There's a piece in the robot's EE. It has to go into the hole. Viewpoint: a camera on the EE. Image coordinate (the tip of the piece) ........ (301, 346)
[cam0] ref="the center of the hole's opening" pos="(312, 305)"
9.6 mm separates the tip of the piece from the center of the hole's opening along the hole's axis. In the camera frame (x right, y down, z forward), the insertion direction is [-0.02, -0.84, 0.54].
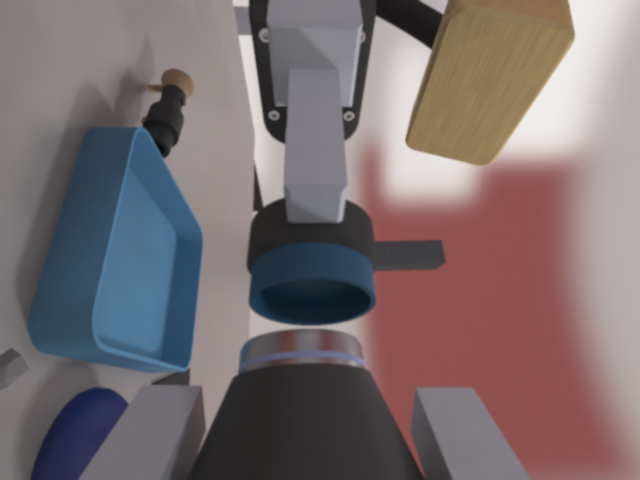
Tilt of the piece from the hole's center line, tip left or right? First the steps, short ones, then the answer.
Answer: Tip at (301, 346)
20 mm back along its center line: (303, 440)
If it were straight, that would be at (300, 440)
The difference has a component of 3.1 px right
At about 4.65 px/mm, that's 3.1 / 4.65 = 0.7 mm
Its rear end leans asin(0.7 / 20) = 2° that way, so its tip points left
Final answer: left
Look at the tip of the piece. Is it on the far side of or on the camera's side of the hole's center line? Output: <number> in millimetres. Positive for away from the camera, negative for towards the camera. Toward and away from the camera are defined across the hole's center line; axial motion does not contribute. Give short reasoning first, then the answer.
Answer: Tip at (301, 346), hole at (312, 305)
Gap along the axis ≈ 9.6 mm
Pushed straight in, it lands at (301, 309)
Its miss has a component of 4.5 px away from the camera
Scale that way ≈ 1.47 px/mm
Offset = 4.5 / 1.47 = 3.1 mm
Final answer: 3.1
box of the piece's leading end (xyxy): [243, 328, 358, 360]
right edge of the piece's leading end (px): (357, 344)
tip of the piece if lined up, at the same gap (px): (312, 342)
